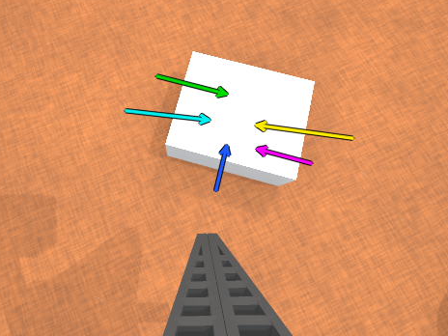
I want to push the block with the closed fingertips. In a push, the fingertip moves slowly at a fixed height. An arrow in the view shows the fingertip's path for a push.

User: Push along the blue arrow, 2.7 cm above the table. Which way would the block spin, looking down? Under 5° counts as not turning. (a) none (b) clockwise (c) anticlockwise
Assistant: a
